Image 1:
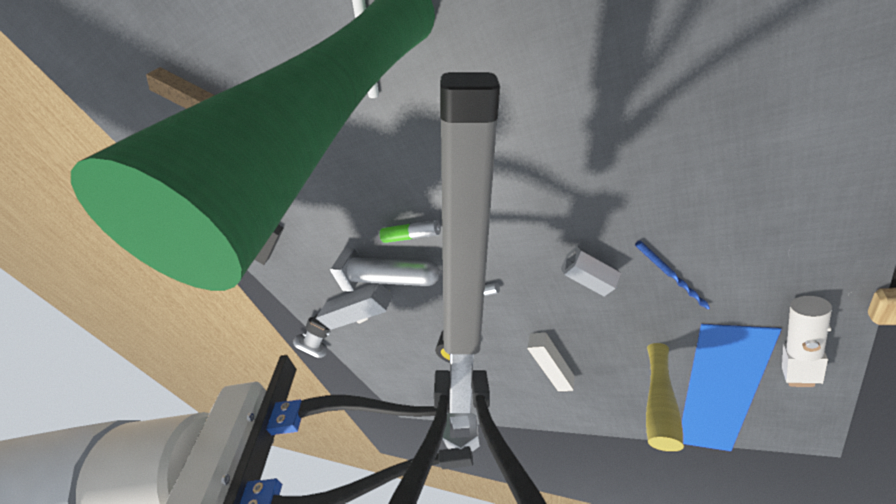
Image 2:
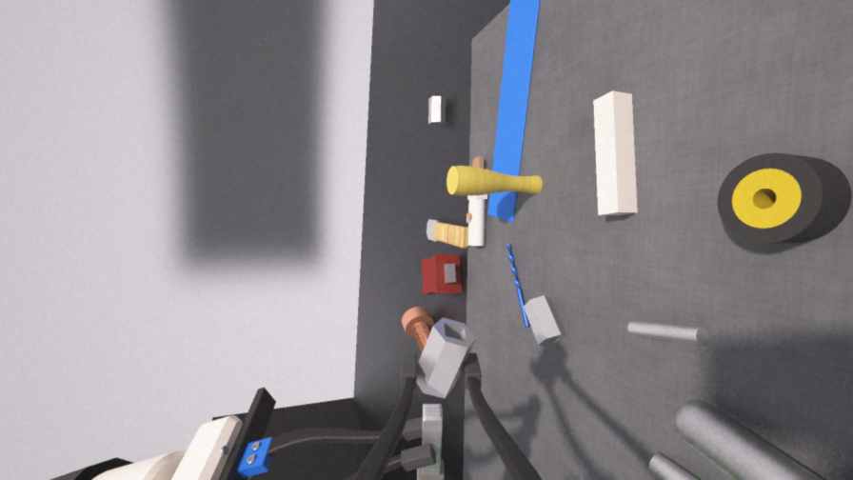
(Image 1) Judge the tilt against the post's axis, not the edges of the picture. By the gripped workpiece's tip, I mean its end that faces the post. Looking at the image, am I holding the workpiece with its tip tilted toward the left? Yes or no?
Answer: Yes
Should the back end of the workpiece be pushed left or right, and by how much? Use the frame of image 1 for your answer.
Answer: Left, 4°
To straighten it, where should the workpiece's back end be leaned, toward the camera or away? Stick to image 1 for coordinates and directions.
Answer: It should be leaned toward the camera.
